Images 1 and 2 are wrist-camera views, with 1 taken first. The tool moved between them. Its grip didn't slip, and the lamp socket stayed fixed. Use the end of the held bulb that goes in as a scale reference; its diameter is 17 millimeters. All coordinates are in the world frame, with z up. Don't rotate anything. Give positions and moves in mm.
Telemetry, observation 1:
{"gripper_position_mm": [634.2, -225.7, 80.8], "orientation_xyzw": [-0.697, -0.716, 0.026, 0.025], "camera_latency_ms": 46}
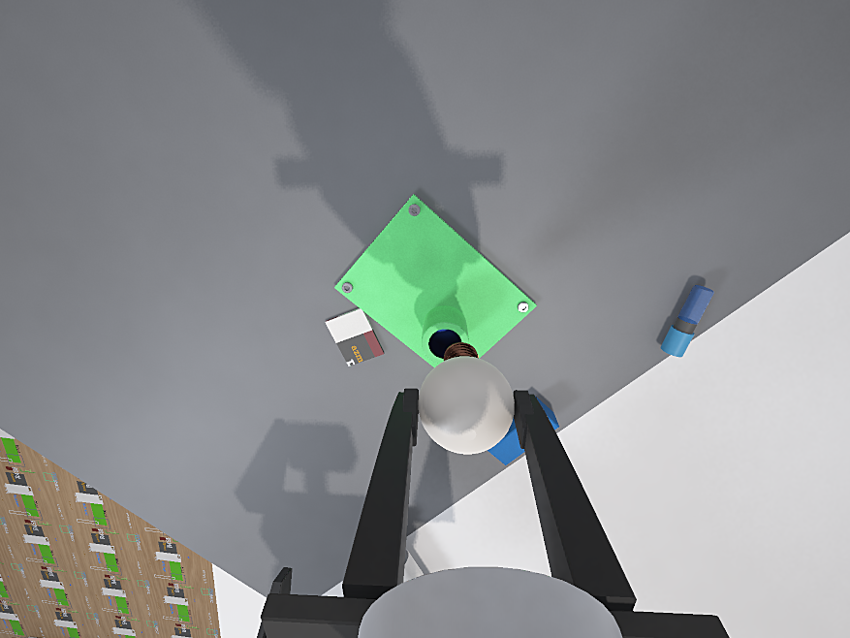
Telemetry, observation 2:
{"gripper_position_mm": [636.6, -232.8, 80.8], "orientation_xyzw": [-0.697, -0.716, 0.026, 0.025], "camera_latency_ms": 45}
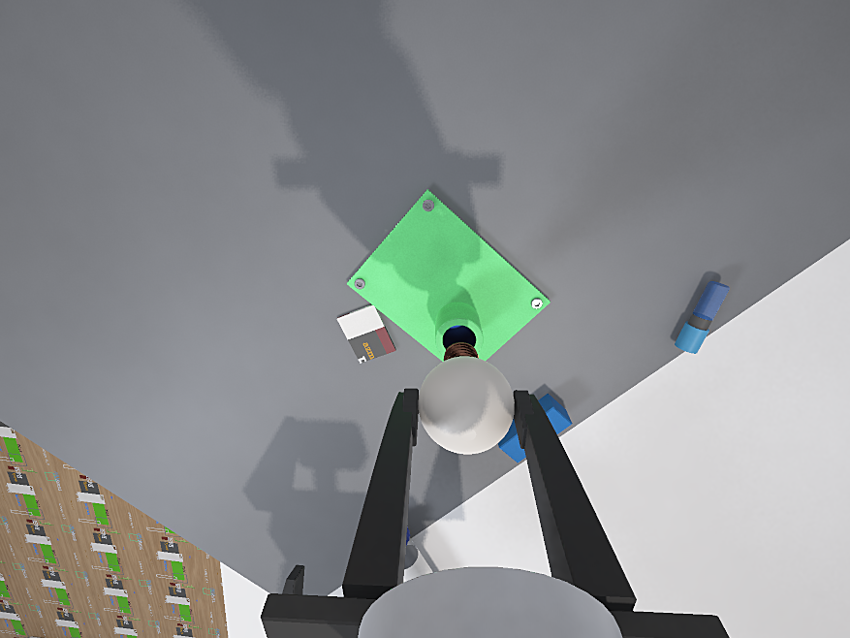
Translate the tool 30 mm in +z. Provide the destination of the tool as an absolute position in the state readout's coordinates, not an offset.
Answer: [636.6, -232.8, 110.8]
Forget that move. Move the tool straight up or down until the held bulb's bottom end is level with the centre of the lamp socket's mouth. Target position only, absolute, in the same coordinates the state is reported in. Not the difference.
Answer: [636.6, -232.8, 62.5]
